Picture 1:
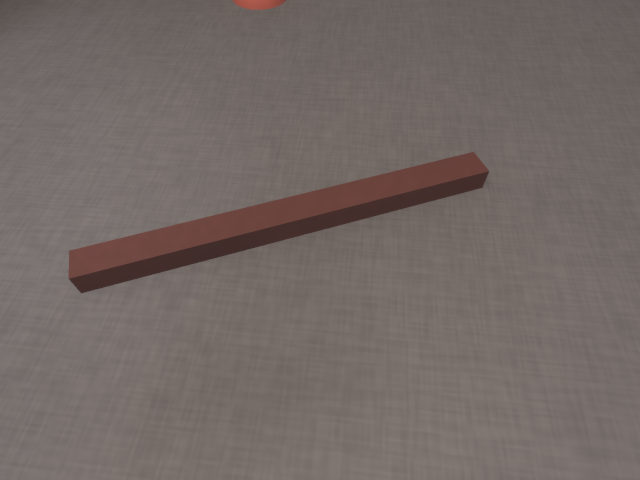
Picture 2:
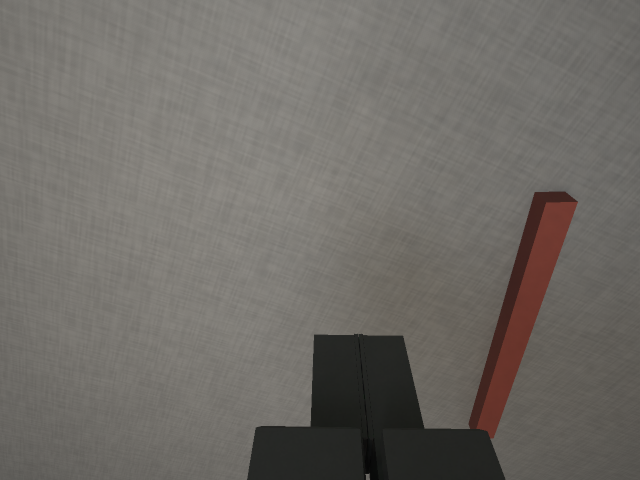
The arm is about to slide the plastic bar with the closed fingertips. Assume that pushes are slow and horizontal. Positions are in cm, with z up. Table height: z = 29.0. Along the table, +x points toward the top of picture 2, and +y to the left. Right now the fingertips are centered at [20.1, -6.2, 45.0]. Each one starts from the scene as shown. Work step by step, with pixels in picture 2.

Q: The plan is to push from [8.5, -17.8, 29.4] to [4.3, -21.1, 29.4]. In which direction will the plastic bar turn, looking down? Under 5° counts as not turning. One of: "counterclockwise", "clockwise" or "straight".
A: Center of mass: [510, 339]
Path: [481, 301] to [508, 339]
Looking along the push, its line passes 0.1 cm right of the center of mass.
That leaves almost no lever to turn it.
Answer: straight

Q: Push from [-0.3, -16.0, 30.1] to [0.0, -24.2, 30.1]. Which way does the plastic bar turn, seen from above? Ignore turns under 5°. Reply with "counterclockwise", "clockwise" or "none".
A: Center of mass: [510, 339]
Path: [442, 380] to [534, 379]
Looking along the push, its line passes 4.8 cm right of the center of mass.
Pushing on the right turns it counterclockwise.
Answer: counterclockwise

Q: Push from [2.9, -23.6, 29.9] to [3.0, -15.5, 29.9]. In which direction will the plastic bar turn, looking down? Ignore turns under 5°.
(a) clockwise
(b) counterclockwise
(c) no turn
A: Center of mass: [510, 339]
Path: [536, 355] to [442, 353]
Looking along the push, its line passes 1.8 cm left of the center of mass.
Pushing on the left turns it clockwise.
Answer: a

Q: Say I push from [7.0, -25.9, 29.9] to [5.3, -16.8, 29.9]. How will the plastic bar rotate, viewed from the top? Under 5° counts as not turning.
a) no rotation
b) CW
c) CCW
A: Center of mass: [510, 339]
Path: [581, 320] to [462, 334]
Looking along the push, its line passes 1.4 cm right of the center of mass.
Pushing on the right turns it counterclockwise.
Answer: c
